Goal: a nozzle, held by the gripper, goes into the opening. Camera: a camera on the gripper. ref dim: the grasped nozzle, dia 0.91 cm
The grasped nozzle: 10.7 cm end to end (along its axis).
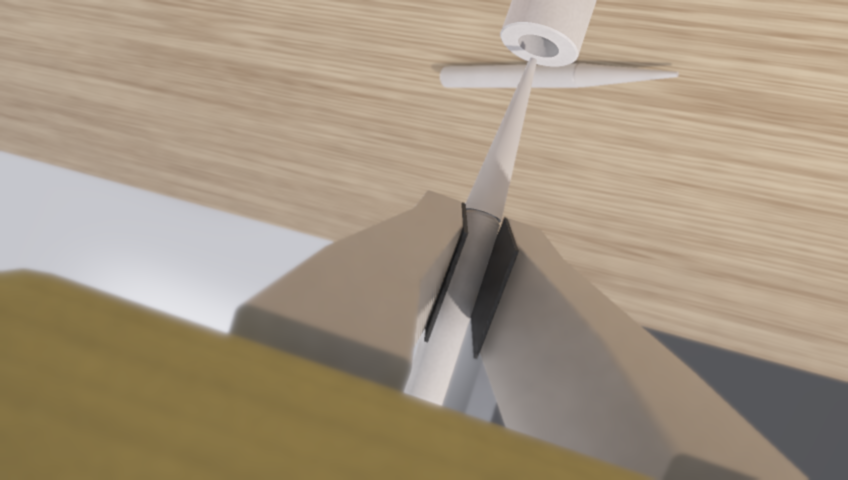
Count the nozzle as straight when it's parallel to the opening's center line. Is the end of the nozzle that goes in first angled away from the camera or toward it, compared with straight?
toward

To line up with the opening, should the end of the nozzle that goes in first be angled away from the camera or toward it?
away

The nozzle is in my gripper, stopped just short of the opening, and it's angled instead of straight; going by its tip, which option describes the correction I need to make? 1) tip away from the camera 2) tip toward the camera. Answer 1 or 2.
1

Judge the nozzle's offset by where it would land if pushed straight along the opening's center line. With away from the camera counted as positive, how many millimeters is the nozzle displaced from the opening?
1.1 mm
